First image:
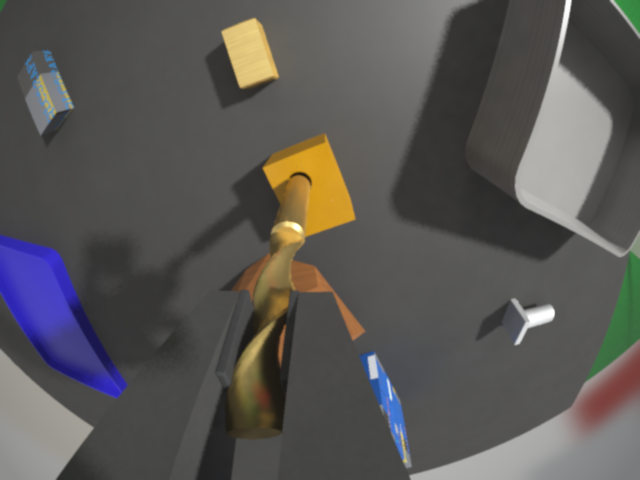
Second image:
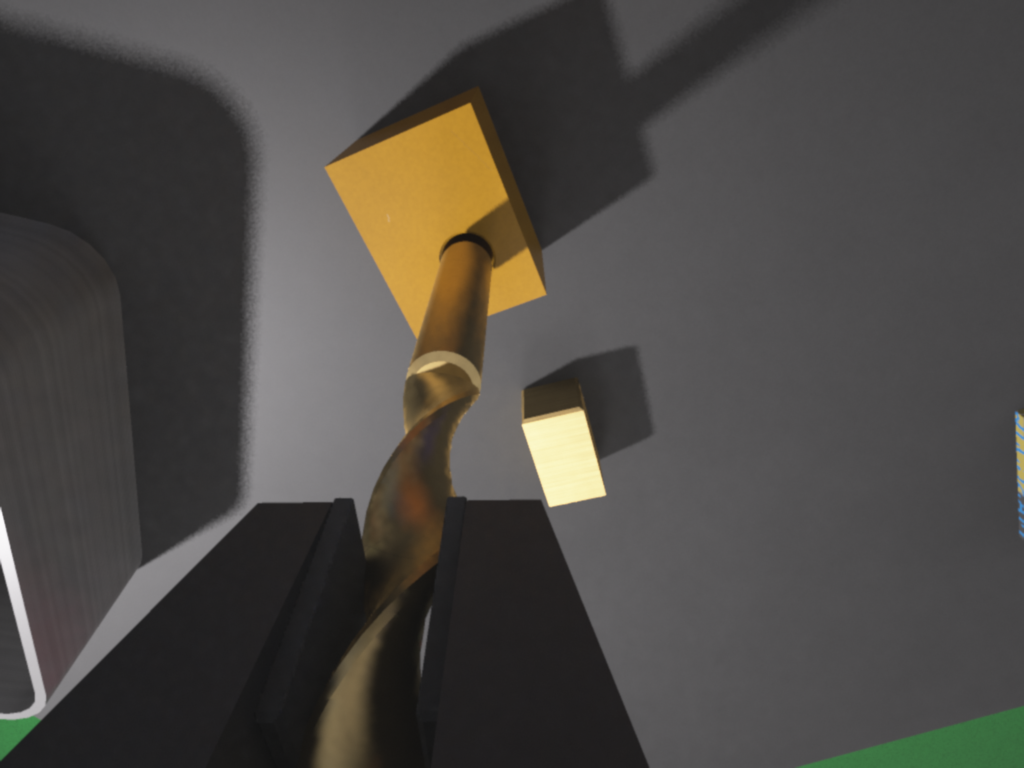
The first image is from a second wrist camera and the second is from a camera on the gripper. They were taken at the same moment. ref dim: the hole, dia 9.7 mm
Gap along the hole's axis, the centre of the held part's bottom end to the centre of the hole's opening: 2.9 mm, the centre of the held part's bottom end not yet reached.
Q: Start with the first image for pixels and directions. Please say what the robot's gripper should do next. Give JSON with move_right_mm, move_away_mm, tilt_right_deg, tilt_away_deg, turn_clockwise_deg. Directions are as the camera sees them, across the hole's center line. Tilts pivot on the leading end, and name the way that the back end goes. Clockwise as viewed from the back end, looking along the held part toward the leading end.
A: {"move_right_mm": 0.0, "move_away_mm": 0.0, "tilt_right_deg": 0, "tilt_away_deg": 0, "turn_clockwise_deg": 0}

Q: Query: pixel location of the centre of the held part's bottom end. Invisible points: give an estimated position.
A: (298, 185)

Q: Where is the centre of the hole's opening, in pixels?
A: (299, 183)

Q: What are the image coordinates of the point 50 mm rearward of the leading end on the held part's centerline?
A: (284, 253)

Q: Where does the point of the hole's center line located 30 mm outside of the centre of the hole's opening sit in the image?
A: (292, 214)

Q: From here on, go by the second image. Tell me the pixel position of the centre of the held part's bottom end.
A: (466, 264)

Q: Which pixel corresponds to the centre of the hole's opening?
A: (467, 259)

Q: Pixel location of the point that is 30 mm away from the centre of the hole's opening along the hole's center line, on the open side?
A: (453, 331)

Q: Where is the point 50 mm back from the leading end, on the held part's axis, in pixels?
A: (436, 422)

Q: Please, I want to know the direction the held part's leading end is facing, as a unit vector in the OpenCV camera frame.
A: [0.00, -0.53, 0.85]

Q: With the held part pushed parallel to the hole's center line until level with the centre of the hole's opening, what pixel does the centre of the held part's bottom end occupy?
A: (467, 259)

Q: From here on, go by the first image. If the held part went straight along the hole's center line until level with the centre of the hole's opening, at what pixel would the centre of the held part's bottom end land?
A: (299, 183)

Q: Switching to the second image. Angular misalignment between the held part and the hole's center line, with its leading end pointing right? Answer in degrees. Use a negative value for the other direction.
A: 0

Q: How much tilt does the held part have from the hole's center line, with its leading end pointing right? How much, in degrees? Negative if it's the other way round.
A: 0
